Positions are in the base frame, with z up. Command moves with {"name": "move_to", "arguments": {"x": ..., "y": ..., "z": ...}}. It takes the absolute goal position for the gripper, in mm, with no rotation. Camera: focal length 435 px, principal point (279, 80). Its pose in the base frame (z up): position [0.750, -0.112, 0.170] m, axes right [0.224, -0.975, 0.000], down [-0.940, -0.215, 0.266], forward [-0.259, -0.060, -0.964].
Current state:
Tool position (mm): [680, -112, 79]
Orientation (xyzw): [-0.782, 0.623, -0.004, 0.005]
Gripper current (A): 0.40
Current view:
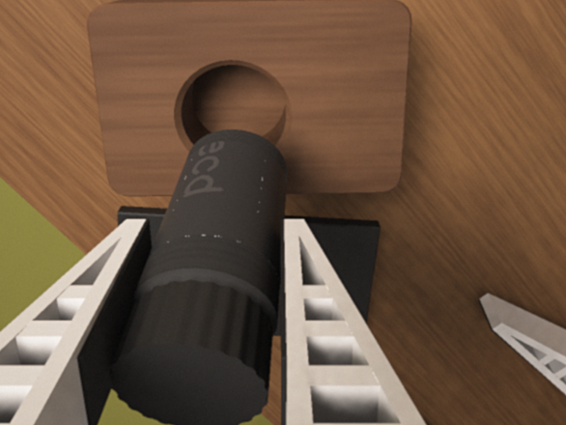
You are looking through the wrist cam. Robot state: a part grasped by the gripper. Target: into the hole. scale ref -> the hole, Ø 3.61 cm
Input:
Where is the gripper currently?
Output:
[680, -112, 79]
